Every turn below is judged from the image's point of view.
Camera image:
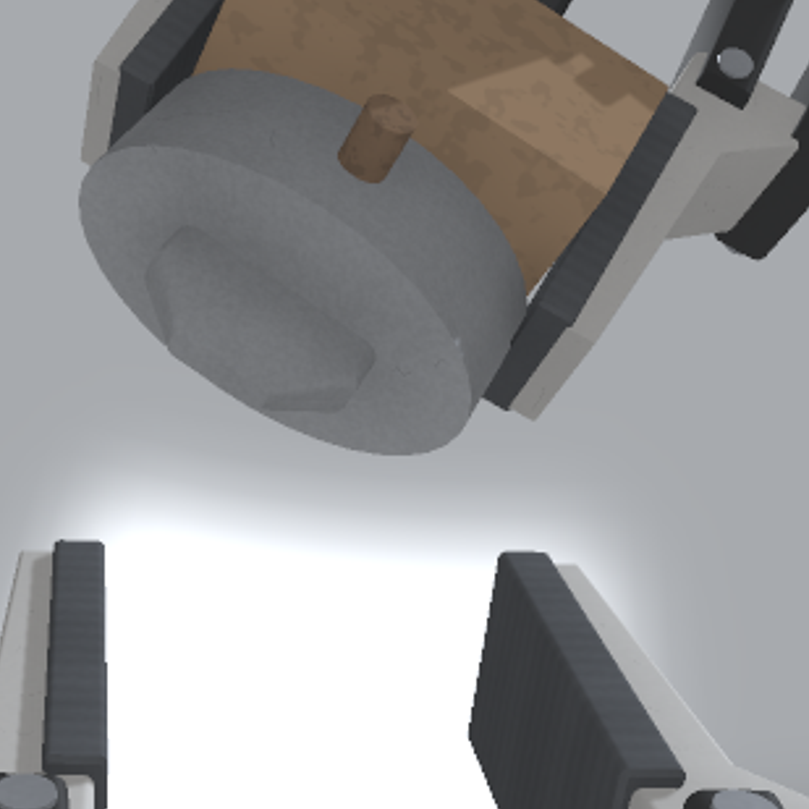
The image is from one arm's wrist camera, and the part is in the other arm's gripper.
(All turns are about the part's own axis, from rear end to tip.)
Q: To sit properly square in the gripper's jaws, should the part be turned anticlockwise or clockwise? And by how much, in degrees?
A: anticlockwise, 4°
